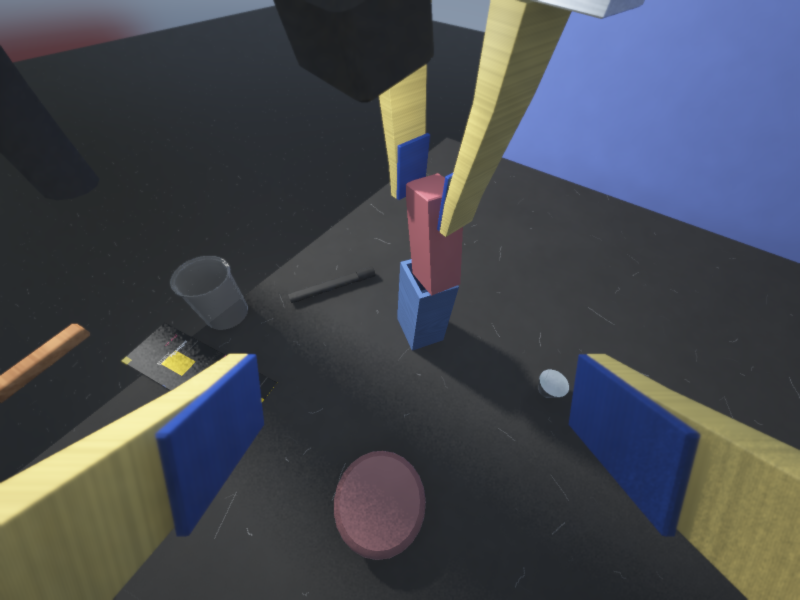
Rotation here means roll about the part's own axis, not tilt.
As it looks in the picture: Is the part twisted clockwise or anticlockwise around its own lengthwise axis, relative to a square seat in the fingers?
Clockwise
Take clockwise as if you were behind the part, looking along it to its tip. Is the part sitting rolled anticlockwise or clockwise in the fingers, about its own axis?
Clockwise
